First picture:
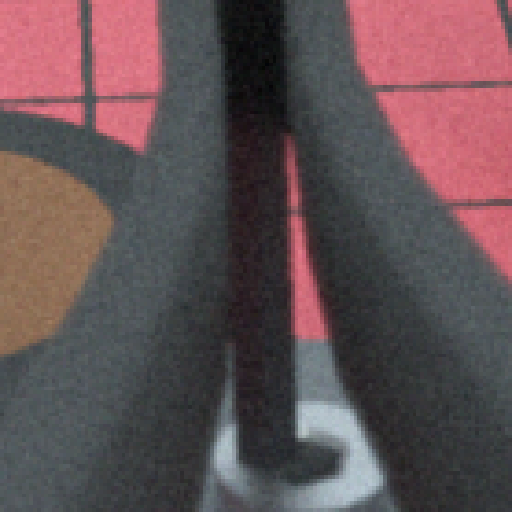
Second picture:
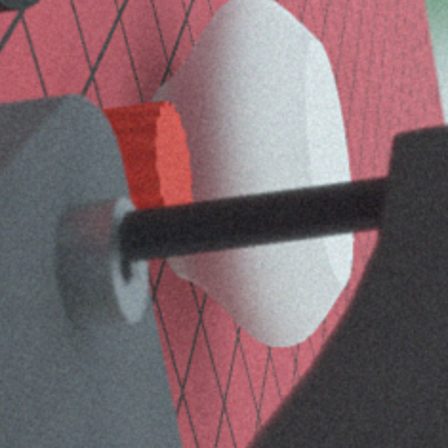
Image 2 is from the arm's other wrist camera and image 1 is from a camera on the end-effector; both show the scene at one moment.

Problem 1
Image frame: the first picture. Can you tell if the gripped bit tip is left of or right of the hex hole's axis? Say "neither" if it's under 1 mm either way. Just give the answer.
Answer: Left
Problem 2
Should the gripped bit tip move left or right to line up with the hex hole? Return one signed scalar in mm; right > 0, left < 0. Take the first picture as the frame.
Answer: 2.3
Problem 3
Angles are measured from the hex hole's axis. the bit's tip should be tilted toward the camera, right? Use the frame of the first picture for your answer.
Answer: yes
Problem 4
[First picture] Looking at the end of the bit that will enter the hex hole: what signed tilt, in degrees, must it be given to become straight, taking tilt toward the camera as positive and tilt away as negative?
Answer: 3°
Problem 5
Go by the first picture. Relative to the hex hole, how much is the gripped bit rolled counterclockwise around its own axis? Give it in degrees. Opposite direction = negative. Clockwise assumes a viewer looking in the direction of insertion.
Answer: 11
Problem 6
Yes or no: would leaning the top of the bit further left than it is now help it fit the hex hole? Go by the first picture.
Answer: no
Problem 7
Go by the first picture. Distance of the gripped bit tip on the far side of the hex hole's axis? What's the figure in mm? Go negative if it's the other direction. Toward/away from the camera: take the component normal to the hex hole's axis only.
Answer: -0.1
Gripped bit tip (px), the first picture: (267, 453)
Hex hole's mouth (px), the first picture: (303, 456)
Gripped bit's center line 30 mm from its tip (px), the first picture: (249, 49)
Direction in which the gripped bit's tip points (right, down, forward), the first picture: [0.03, 0.83, 0.56]
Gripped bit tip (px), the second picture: (126, 237)
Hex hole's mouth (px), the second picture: (129, 259)
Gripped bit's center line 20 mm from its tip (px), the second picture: (346, 207)
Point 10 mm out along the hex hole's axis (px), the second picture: (239, 245)
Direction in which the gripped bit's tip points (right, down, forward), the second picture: [-0.99, 0.14, 0.09]
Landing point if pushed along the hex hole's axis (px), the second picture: (123, 237)
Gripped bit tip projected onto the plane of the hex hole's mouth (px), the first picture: (267, 456)
